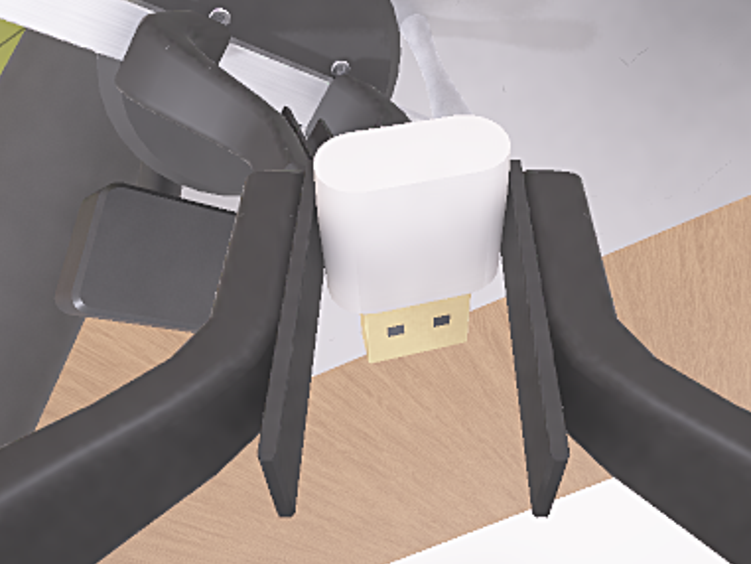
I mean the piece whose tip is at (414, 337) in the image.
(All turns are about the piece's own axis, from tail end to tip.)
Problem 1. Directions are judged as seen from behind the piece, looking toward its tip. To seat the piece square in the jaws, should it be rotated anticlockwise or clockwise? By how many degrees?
Clockwise, 14.2°

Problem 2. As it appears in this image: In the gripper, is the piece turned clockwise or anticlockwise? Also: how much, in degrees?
Anticlockwise, 14.2°

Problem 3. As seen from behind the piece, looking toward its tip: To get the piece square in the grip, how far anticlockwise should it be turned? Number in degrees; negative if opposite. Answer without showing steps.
-14.2

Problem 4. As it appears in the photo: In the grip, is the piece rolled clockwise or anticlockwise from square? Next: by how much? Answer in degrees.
Anticlockwise, 14.2°
